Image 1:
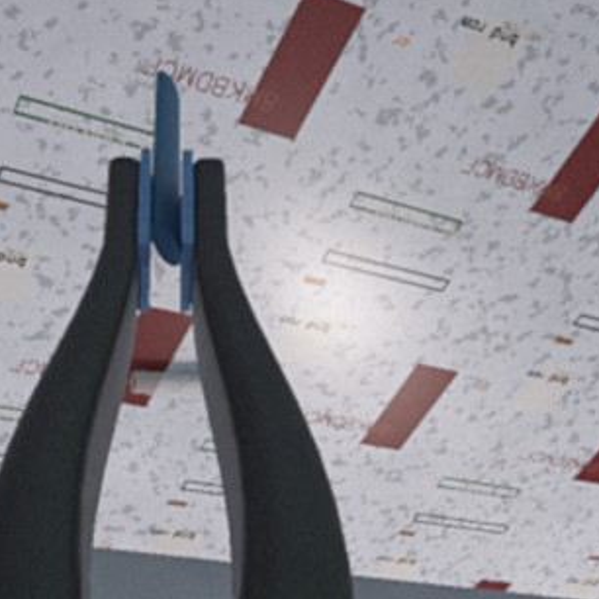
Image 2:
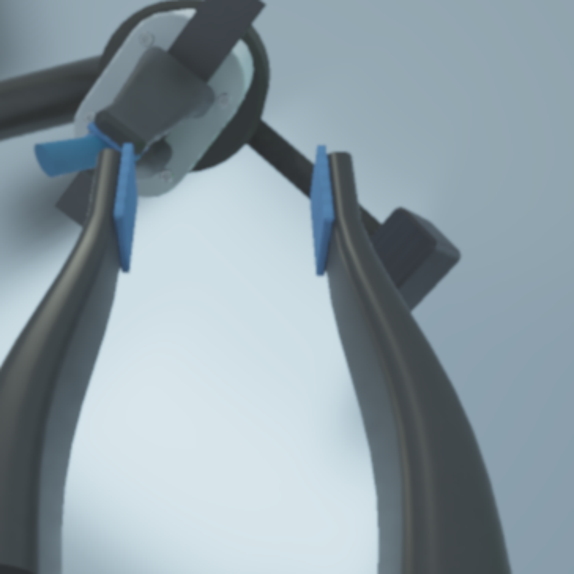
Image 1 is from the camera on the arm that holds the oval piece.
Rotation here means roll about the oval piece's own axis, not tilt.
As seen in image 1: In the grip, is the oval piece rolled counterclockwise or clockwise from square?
counterclockwise
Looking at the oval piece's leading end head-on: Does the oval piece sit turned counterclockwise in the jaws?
no
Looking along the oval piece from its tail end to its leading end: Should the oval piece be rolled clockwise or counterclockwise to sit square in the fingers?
clockwise
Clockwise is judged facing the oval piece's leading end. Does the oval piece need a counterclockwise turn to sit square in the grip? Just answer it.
yes
